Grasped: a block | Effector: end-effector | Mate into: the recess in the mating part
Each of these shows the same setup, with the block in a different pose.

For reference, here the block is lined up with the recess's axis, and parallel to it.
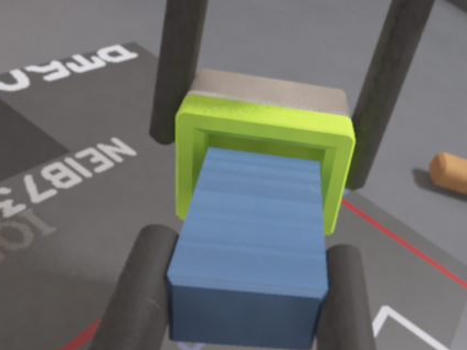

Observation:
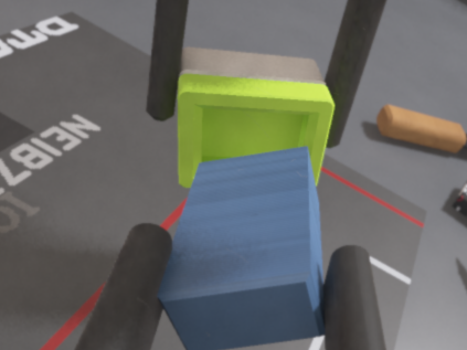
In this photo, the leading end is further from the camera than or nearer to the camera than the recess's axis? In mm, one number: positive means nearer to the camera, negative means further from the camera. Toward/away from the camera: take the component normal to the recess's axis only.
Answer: 2.5

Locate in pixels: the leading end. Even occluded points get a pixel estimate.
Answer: (261, 180)

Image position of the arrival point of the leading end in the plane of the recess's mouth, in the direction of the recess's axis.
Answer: (254, 137)

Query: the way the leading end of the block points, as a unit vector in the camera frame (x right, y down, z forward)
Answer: [-0.05, -0.58, 0.81]

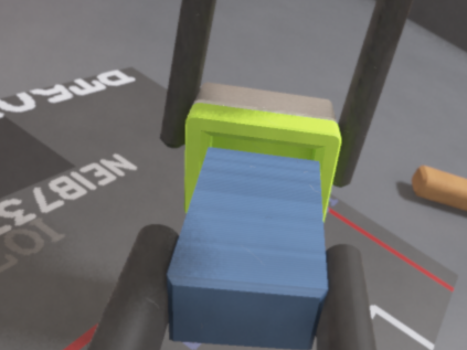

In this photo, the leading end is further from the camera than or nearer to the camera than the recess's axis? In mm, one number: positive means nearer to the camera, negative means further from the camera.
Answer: 6.2

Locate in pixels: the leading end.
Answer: (261, 180)

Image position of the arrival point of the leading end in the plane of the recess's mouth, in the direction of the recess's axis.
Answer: (263, 154)

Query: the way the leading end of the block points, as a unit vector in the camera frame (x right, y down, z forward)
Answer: [-0.05, -0.58, 0.81]

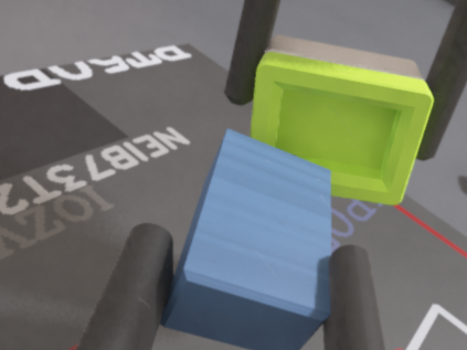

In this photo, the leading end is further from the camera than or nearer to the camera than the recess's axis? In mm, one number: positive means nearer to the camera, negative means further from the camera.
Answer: -7.3

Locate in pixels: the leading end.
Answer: (267, 172)

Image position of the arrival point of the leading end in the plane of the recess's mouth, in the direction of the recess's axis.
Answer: (270, 163)

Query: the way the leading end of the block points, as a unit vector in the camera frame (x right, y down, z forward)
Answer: [0.00, -0.65, 0.76]

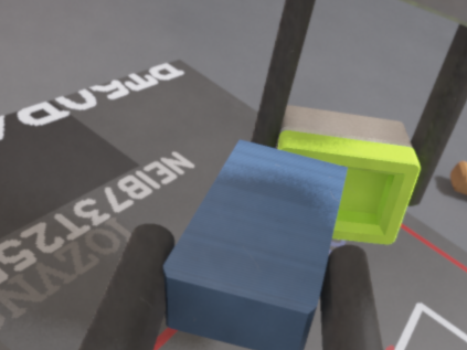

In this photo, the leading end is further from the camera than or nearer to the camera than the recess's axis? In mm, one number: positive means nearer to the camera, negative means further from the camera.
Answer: 16.7

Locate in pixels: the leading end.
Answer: (289, 178)

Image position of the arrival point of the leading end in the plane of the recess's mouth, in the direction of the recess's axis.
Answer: (290, 144)

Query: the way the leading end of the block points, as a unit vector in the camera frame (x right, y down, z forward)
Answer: [0.16, -0.60, 0.78]

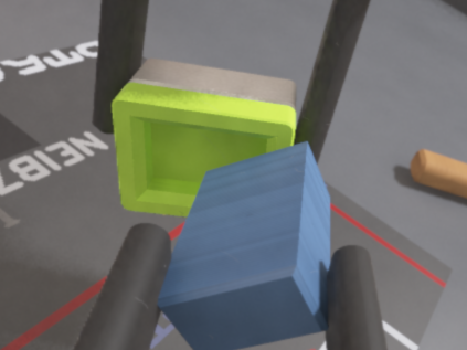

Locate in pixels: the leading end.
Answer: (269, 181)

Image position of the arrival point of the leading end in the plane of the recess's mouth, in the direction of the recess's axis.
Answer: (270, 177)

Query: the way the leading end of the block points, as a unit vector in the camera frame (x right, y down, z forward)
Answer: [0.01, -0.58, 0.82]

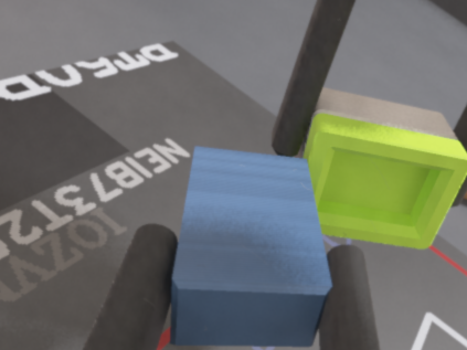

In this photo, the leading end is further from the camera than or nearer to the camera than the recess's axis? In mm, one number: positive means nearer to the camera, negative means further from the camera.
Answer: 8.8

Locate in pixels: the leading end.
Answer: (248, 179)

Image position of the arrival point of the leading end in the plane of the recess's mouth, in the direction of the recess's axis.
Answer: (248, 174)

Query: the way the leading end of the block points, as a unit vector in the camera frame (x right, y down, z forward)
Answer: [-0.14, -0.59, 0.79]

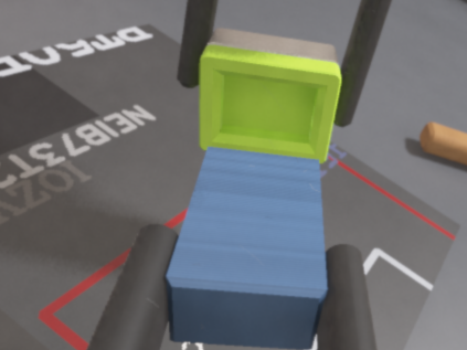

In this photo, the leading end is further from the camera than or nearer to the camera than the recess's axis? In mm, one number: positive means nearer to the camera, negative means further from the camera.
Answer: -0.1

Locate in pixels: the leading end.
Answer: (261, 179)

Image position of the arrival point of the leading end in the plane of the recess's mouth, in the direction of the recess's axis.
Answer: (269, 115)

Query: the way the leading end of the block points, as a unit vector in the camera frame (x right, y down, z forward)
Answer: [-0.04, -0.59, 0.80]
